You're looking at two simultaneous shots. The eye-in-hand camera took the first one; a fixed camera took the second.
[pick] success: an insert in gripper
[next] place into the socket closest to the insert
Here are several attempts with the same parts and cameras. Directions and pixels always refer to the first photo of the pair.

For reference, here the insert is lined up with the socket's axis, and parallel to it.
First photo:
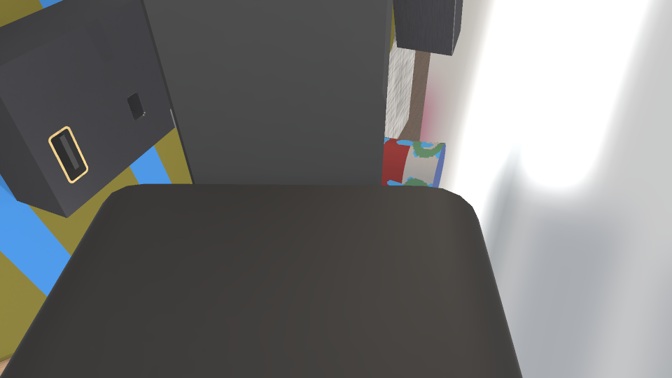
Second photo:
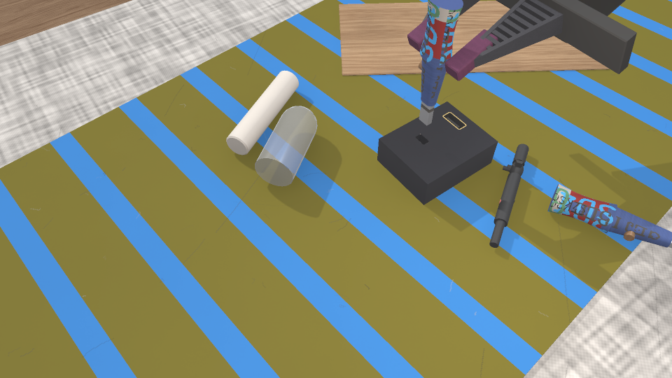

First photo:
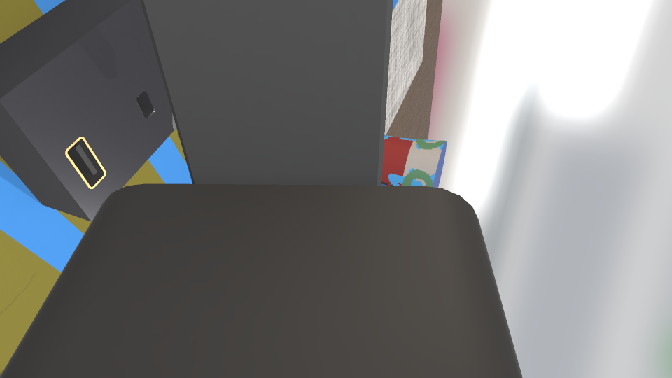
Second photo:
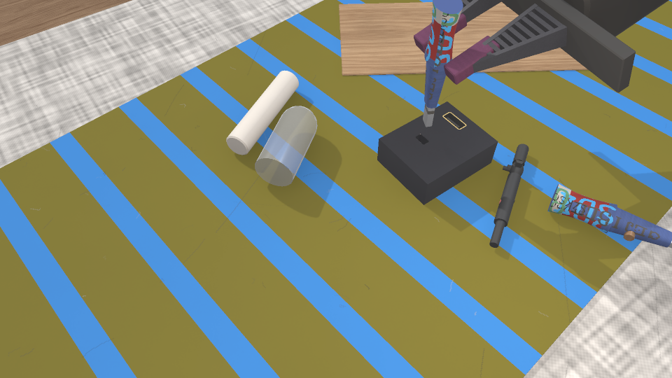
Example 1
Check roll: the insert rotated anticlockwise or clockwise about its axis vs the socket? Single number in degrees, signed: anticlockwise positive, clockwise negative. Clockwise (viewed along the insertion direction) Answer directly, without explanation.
-27
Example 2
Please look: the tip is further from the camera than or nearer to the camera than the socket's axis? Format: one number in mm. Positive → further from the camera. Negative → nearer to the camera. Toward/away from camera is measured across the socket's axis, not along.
-1.2
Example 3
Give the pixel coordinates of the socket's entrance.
(146, 104)

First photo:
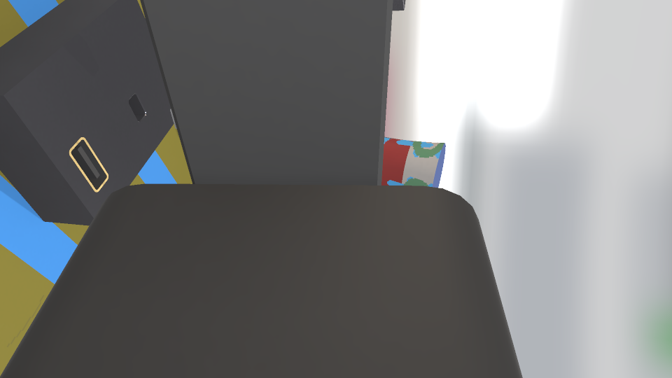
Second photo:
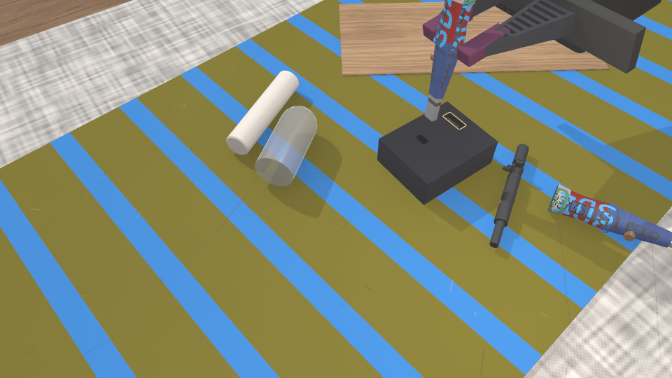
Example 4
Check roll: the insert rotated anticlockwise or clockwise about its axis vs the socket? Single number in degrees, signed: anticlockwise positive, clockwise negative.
-5
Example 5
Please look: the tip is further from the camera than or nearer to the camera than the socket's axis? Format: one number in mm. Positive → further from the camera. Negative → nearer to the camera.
-2.8
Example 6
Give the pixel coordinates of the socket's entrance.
(137, 107)

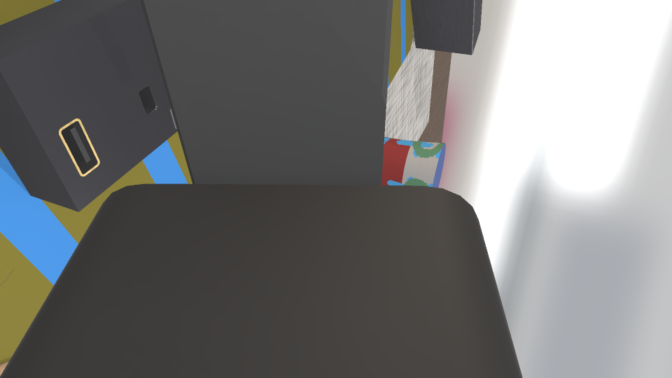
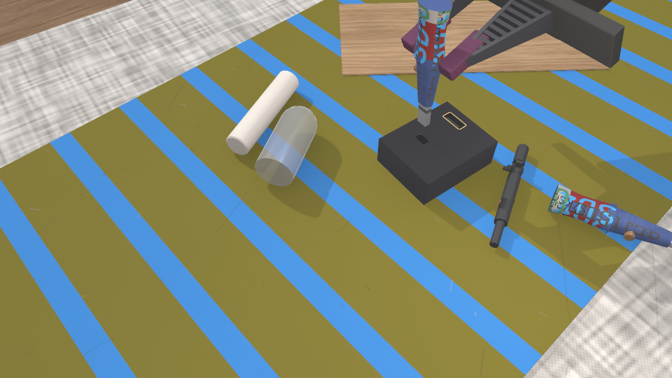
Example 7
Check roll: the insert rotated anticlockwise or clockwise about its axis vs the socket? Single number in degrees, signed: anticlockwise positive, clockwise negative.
0
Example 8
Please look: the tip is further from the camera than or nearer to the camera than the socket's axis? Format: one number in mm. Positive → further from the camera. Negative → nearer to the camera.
0.3
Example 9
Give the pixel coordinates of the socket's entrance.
(148, 100)
